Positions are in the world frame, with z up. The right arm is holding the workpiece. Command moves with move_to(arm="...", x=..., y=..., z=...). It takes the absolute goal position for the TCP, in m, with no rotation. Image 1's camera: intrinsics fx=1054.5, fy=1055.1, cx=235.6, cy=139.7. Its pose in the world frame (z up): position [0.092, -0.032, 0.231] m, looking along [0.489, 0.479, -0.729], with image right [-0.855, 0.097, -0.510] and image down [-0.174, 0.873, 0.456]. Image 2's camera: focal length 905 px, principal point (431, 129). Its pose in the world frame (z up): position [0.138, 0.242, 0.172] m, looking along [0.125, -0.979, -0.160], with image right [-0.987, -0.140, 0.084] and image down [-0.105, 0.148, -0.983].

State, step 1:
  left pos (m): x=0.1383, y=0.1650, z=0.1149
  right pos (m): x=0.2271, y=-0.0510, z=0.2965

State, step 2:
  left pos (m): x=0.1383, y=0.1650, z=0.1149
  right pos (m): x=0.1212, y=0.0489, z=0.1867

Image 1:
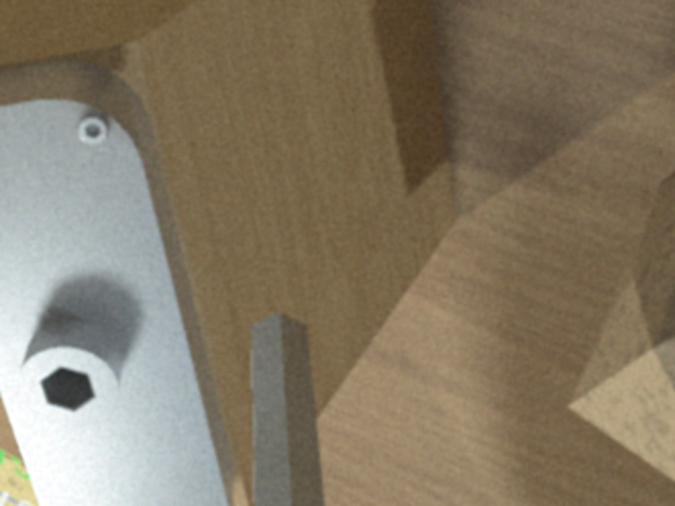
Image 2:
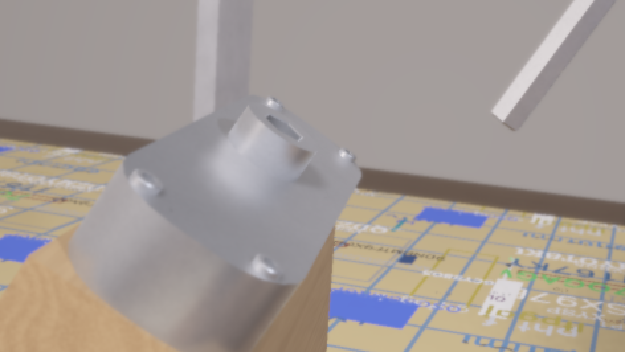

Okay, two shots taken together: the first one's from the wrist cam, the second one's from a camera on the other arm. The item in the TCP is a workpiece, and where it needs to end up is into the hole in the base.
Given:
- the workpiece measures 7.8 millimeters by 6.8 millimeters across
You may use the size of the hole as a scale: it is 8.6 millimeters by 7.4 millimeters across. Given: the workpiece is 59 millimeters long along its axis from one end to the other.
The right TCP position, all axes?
x=0.1212, y=0.0489, z=0.1867
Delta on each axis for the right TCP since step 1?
x=-0.1059, y=0.0999, z=-0.1098
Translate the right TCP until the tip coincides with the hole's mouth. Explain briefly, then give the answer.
Now at x=0.1212, y=0.0489, z=0.1867
Move by x=0.0403, y=0.0252, z=-0.0014
x: 0.1212 + 0.0403 = 0.1615
y: 0.0489 + 0.0252 = 0.0741
z: 0.1867 - 0.0014 = 0.1853
Answer: move_to(arm="right", x=0.1615, y=0.0741, z=0.1853)
